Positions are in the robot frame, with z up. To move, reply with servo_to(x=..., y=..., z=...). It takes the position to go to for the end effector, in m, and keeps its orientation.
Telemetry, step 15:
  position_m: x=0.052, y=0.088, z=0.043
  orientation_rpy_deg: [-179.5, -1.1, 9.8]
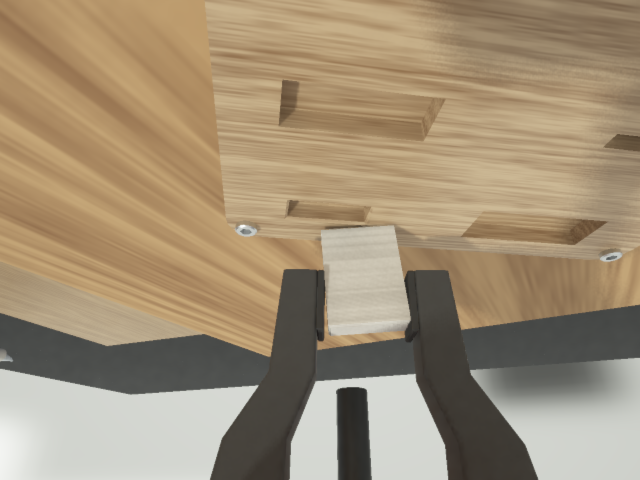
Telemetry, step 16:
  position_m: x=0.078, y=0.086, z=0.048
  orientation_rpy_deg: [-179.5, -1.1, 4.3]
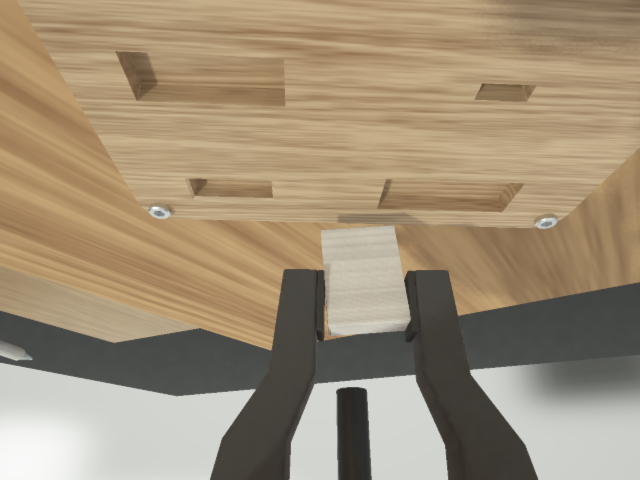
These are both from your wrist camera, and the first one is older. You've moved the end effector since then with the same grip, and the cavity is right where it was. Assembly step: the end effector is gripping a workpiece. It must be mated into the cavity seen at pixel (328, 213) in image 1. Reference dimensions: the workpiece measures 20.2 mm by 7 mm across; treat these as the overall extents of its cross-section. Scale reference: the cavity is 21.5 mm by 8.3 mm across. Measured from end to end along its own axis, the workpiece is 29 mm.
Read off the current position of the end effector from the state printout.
x=0.078, y=0.086, z=0.048
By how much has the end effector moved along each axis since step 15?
x=0.026, y=-0.002, z=0.005
